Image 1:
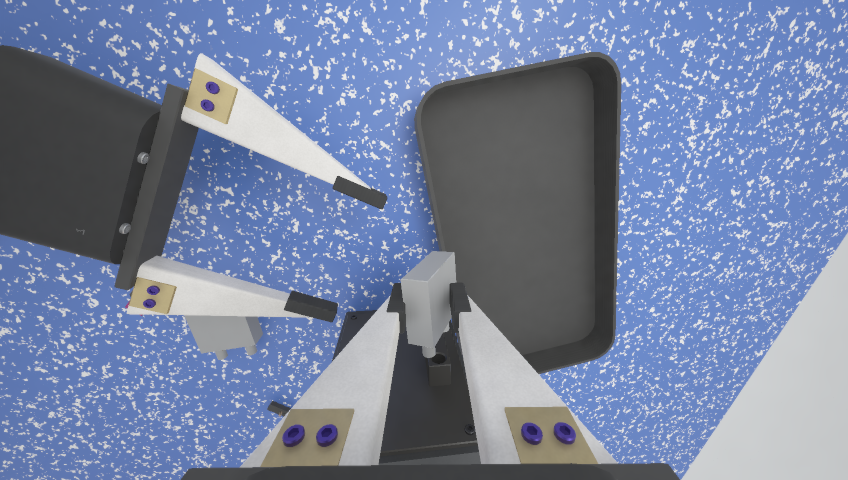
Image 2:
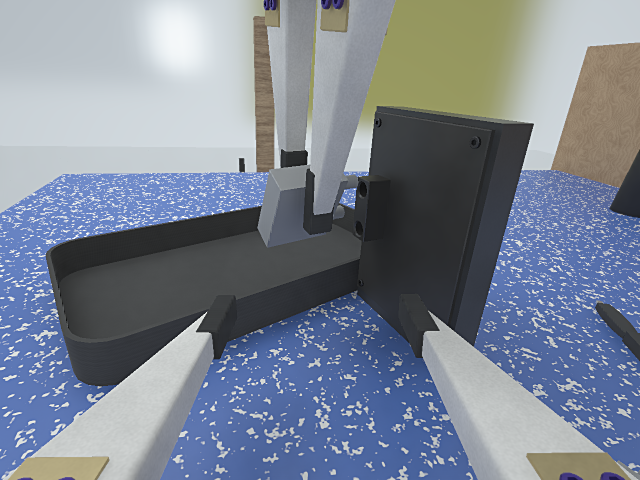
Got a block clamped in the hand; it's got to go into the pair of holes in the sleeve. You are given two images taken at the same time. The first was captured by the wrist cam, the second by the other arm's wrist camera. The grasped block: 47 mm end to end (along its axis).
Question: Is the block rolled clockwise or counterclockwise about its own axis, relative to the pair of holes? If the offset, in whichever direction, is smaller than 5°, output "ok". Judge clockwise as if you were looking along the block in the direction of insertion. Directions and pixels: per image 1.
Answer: clockwise

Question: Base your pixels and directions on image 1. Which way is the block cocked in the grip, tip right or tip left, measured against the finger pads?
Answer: right

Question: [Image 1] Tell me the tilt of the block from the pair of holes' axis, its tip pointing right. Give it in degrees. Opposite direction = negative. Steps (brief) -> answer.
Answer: Tip at (436, 341)
30 mm back along its center line: (432, 293)
If it were straight, that would be at (437, 293)
The difference has a component of 4.6 px left
At about 1.88 px/mm, that's 4.6 / 1.88 = 2.4 mm
Its back end leans asin(2.4 / 30) = 5° that way, so its tip points right
Answer: 5

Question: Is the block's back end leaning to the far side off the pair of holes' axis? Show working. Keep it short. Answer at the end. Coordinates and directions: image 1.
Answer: If it were straight, the block would be seen about 52° from end-on
It's seen about 54° from end-on
Its back end leans 54 - 52 = 2° to the far side, so its tip points to the near side
Answer: yes

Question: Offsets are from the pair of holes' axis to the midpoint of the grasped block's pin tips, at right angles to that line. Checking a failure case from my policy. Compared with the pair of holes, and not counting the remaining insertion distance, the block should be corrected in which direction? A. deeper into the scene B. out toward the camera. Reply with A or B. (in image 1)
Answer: A

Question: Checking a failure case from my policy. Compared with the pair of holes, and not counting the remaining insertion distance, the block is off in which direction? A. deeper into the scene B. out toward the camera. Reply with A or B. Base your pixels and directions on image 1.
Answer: B

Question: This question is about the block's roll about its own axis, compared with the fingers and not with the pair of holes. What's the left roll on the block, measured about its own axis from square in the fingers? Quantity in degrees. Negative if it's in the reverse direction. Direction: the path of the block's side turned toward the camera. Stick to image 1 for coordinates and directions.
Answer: 22
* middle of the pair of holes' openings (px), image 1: (435, 344)
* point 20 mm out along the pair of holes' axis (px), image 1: (436, 315)
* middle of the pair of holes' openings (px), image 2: (360, 209)
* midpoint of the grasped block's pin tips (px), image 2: (348, 196)
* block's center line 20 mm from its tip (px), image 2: (316, 202)
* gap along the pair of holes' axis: 8.8 mm
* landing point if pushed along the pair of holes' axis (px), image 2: (362, 195)
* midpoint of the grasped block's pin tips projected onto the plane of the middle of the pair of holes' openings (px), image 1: (436, 354)
